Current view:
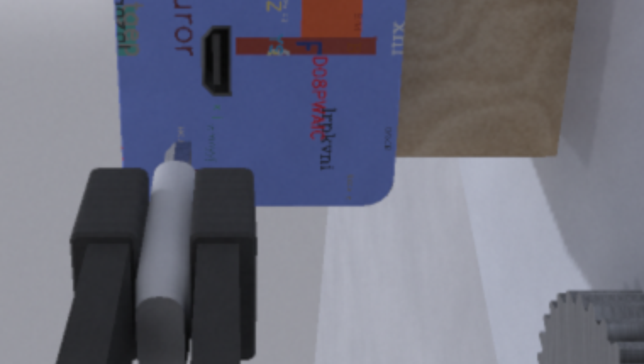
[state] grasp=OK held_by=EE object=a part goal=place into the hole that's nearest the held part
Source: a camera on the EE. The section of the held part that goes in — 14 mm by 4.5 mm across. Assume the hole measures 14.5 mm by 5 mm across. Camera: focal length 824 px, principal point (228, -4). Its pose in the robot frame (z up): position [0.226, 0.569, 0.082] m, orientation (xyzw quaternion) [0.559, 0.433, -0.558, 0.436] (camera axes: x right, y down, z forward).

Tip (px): (179, 175)
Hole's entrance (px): (216, 61)
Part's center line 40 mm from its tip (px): (161, 333)
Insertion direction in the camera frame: [0.00, -0.32, 0.95]
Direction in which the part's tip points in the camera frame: [0.00, -0.32, 0.95]
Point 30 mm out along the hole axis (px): (213, 129)
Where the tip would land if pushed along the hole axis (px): (186, 106)
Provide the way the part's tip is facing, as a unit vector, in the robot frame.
[-0.54, -0.84, 0.00]
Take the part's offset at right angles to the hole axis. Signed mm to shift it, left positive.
-5.5 mm
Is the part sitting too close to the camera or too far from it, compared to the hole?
Too far
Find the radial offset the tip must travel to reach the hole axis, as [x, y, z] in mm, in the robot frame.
[-8.7, 5.6, -6.4]
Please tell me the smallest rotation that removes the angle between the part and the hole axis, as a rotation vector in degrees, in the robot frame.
[0, 0, 0]
